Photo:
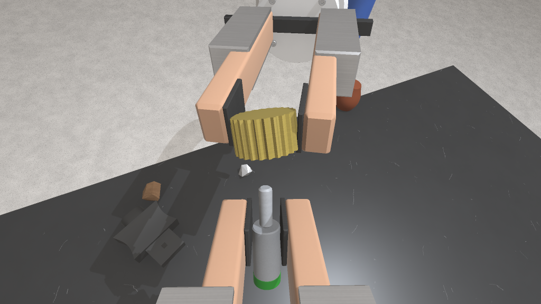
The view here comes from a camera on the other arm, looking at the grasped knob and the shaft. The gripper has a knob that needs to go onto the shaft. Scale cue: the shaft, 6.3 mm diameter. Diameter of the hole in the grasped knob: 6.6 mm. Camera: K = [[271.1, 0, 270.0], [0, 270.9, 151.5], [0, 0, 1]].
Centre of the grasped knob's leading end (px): (267, 149)
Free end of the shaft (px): (265, 187)
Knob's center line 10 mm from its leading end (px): (264, 126)
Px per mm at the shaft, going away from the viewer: 1.0
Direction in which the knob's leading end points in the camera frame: [0.12, 0.95, 0.29]
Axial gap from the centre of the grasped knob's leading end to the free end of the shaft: 19.5 mm
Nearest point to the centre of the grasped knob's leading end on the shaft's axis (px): (264, 147)
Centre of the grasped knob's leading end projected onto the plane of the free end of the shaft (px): (267, 190)

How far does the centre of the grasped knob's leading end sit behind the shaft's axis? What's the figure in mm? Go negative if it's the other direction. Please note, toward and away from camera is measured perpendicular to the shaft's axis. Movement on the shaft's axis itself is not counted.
-3.8

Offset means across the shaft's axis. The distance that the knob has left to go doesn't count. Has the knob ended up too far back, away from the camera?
No

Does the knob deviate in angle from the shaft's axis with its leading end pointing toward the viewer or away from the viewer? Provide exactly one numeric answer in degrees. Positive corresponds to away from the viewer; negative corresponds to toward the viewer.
-1.5

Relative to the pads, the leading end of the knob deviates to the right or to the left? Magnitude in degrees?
10.0° right
